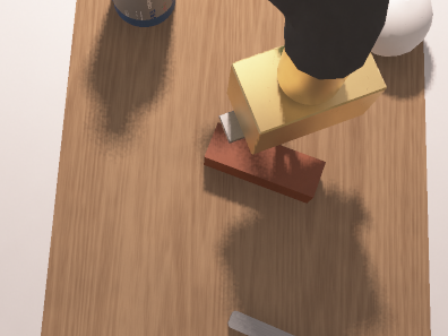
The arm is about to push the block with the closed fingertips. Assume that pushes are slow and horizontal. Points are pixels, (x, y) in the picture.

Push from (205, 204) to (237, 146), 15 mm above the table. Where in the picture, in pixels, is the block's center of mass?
(263, 163)

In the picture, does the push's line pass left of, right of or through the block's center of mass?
Left of it

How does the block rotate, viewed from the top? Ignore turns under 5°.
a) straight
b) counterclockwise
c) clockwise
c
